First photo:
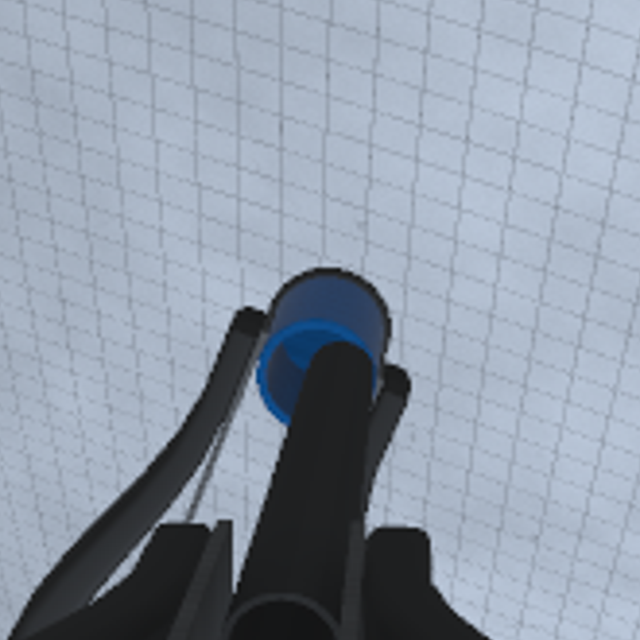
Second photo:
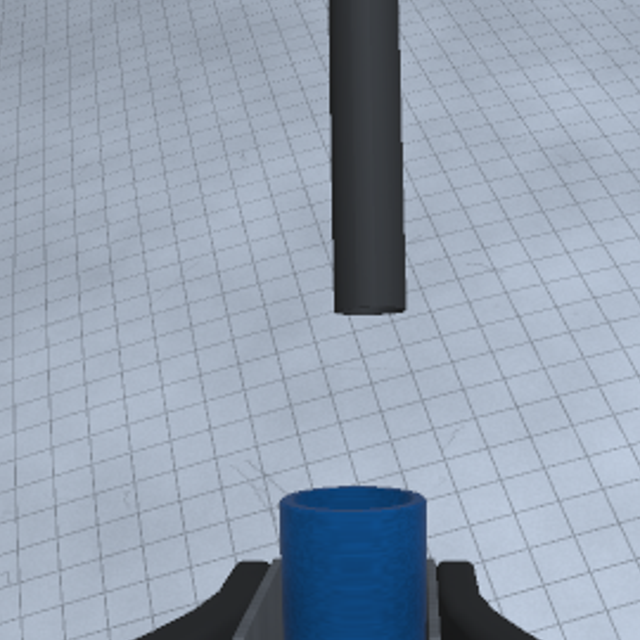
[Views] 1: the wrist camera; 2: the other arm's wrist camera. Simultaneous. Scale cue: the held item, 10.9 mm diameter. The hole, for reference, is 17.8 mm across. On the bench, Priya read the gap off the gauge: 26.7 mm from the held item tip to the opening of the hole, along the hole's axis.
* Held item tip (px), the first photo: (341, 374)
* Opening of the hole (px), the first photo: (316, 377)
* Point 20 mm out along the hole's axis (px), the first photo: (307, 411)
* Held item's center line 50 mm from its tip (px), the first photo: (328, 430)
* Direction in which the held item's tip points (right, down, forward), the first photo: [-0.03, -0.27, 0.96]
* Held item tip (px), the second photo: (370, 311)
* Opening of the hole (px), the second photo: (352, 498)
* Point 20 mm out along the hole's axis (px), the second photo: (351, 360)
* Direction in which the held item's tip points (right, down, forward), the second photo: [0.03, 0.99, 0.14]
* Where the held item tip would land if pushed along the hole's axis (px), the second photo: (371, 485)
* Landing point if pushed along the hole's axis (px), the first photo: (350, 330)
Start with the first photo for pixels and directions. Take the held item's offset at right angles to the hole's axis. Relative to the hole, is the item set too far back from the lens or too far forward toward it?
Too far forward toward the lens, 9.8 mm.
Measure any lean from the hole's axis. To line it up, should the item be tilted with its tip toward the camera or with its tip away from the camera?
Tilt it 8° with its tip toward the camera.
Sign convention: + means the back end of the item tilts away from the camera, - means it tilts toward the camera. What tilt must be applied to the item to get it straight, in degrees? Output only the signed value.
+8
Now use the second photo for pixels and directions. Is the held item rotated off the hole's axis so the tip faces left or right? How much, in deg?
Right, 1°
